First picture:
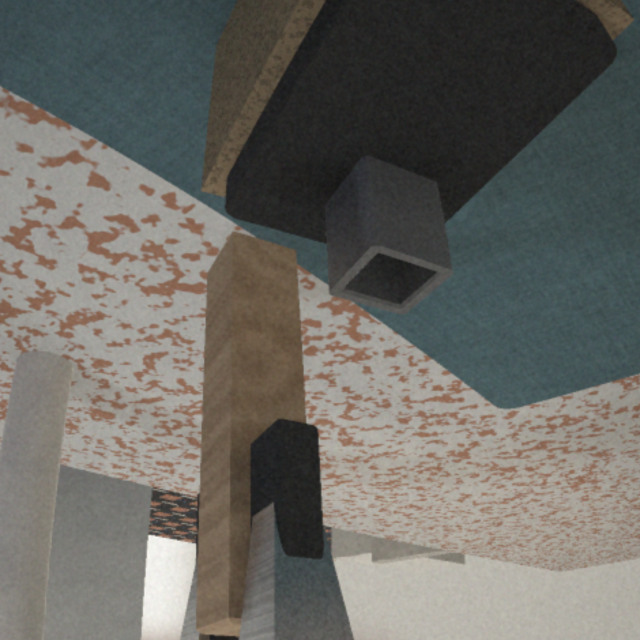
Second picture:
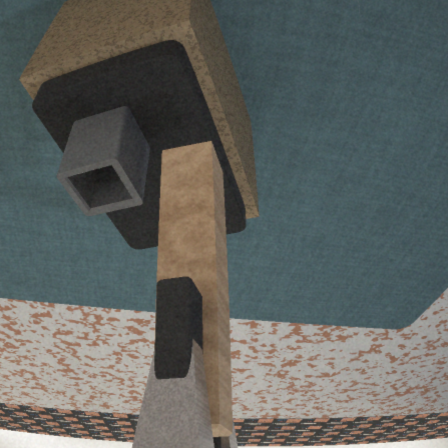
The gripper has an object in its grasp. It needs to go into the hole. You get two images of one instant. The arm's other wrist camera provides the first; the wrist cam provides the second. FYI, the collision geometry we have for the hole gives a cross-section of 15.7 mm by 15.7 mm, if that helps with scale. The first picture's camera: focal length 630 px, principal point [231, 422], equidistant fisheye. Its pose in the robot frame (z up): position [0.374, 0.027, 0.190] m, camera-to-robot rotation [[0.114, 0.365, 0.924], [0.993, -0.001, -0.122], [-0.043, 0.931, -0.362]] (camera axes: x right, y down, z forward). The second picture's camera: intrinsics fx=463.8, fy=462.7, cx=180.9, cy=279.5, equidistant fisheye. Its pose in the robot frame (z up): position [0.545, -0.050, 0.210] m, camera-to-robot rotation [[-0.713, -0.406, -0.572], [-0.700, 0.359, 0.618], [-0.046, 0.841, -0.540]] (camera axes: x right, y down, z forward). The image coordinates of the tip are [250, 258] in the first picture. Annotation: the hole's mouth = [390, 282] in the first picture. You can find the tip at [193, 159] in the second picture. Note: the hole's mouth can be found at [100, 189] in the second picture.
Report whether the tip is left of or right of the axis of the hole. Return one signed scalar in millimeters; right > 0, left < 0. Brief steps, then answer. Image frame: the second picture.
Tip at [193, 159], hole at [100, 189]
Gap along the axis ≈ 0.9 mm
Pushed straight in, it lands at [193, 157]
Its miss has a component of 88.1 px right
Scale that way ≈ 3.32 px/mm
Offset = 88.1 / 3.32 = 26.5 mm
Answer: 26.5
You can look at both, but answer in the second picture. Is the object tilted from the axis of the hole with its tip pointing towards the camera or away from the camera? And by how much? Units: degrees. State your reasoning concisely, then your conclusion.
Tip at [193, 159]
30 mm back along its center line: [194, 248]
If it were straight, that would be at [189, 242]
The difference has a component of 6.8 px away from the camera
At about 2.46 px/mm, that's 6.8 / 2.46 = 2.8 mm
Its tail end leans asin(2.8 / 30) = 5° that way, so its tip points towards the camera
Answer: 5 deg towards
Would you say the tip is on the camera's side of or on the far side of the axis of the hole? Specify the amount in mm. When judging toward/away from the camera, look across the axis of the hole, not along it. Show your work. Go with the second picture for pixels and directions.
The second picture: tip at [193, 159], hole at [100, 189]
The first picture: tip at [250, 258], hole at [390, 282]
Let g be the gap along the axis, d the offset away from the second picture's camera, and s the offset to the right in the second picture
s ≈ 26.6 mm
In the second picture it looks -14.1 mm out along the axis: 0.74 g + 0.67 d - 0.08 s = -14.1
In the first picture it looks -7.9 mm out along the axis: 0.83 g - 0.25 d - 0.5 s = -7.9
Solving: g = 0.8 mm, d = -18.8 mm
Answer: 18.8 mm to the camera's side
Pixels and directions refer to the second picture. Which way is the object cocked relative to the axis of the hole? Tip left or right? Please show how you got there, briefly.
Tip at [193, 159]
30 mm back along its center line: [194, 248]
If it were straight, that would be at [189, 242]
The difference has a component of 6.2 px right
At about 3.99 px/mm, that's 6.2 / 3.99 = 1.6 mm
Its tail end leans asin(1.6 / 30) = 3° that way, so its tip points left
Answer: left
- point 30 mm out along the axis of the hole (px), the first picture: [400, 405]
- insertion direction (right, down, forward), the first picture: [0.04, -0.93, 0.36]
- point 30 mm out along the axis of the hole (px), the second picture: [84, 267]
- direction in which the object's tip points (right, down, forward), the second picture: [0.01, -0.89, 0.45]
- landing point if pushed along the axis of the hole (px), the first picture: [250, 255]
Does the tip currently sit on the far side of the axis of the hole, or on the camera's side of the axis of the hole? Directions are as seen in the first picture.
camera's side
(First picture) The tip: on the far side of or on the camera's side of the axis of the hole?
camera's side
